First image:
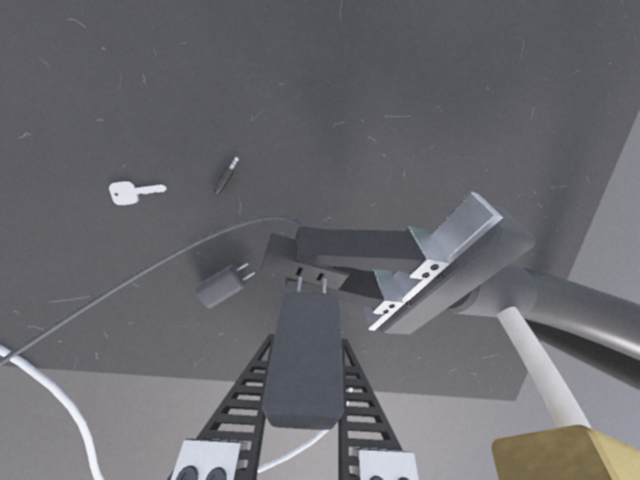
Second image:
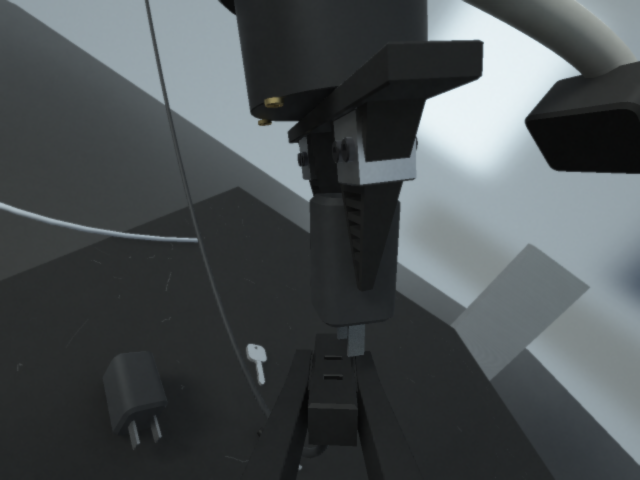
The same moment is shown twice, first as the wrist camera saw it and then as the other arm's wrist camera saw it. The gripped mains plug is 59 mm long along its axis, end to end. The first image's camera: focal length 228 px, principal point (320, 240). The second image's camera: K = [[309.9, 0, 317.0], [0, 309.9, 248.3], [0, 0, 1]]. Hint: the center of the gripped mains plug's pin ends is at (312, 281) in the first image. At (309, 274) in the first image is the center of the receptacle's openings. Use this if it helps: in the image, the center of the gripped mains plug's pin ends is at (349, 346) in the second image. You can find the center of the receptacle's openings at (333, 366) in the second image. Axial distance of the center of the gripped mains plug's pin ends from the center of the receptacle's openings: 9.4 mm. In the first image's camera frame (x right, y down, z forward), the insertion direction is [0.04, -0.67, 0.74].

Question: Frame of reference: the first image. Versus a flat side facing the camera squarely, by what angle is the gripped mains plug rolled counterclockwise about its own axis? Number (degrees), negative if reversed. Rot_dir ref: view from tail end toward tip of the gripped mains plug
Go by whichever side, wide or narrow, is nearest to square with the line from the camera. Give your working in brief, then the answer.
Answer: Across its tip, its midline runs from (299, 280) to (325, 282)
Square to the camera, that would run from (299, 280) to (325, 282)
So it's rolled about 0°
Answer: 0
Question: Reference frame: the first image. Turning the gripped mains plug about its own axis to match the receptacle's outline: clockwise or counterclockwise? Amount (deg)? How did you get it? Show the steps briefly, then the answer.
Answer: Across its tip, its midline runs from (299, 280) to (325, 282)
Matched to the receptacle, that would run from (299, 277) to (325, 284)
So it's rolled about 16° counterclockwise
Answer: Clockwise, 16°
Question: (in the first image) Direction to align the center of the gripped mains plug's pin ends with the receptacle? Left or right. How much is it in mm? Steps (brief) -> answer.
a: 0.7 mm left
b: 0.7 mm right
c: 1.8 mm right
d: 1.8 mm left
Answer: Tip at (312, 281), receptacle at (309, 274)
Gap along the axis ≈ 9.4 mm
Pushed straight in, it lands at (313, 267)
Its miss has a component of 3.1 px right
Scale that way ≈ 1.76 px/mm
Offset = 3.1 / 1.76 = 1.8 mm
Answer: d
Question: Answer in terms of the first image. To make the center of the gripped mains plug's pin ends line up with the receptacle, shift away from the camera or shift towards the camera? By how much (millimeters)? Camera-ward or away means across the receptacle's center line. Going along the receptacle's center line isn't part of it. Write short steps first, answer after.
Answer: The first image: tip at (312, 281), receptacle at (309, 274)
The second image: tip at (349, 346), receptacle at (333, 366)
Let g be the gap along the axis, d the offset away from the first image's camera, and s the offset to the right in the first image
s ≈ 1.8 mm
In the first image it looks 3.3 mm out along the axis: 0.78 g + 0.63 d - 0.01 s = 3.3
In the second image it looks 6.5 mm across the axis (right is positive): -0.96 d + 0.27 s = 6.5
Solving: g = 9.3 mm, d = -6.3 mm
Answer: Away, 6.3 mm
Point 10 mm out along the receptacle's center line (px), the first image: (308, 288)
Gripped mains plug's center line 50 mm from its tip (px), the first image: (304, 391)
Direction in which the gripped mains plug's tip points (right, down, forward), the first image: [0.04, -0.67, 0.74]
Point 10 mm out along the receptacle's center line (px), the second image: (333, 344)
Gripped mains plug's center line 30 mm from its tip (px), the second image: (351, 274)
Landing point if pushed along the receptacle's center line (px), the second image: (349, 367)
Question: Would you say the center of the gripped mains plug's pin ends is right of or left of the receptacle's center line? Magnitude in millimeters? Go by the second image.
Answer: Right, 6.5 mm
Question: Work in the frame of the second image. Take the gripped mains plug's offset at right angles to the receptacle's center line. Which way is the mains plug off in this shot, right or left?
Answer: It's off to the right.
